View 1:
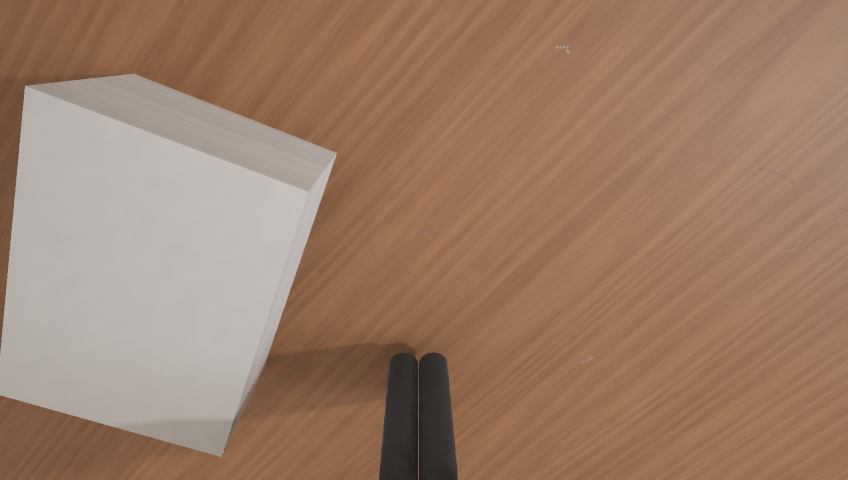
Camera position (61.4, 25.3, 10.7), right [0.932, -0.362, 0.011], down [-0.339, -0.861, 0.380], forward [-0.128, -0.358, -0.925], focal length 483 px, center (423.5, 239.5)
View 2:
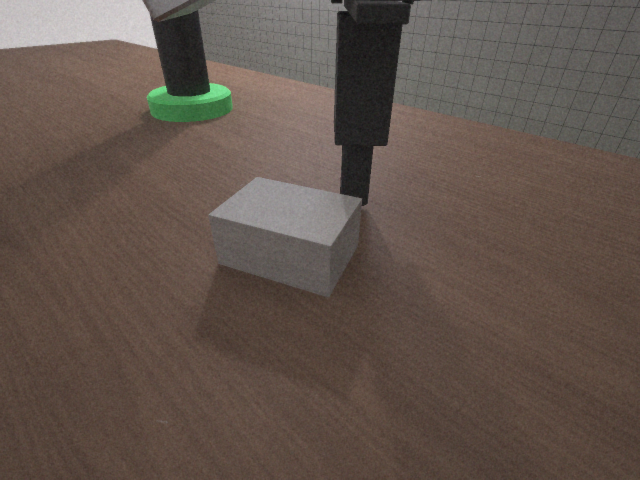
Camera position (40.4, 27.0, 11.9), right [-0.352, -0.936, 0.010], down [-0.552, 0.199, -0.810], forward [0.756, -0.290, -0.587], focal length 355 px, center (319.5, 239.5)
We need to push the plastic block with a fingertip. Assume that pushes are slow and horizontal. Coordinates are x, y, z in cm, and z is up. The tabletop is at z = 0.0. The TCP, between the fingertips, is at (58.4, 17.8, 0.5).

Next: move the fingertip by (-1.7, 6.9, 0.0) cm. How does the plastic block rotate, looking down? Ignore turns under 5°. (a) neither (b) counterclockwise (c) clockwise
b
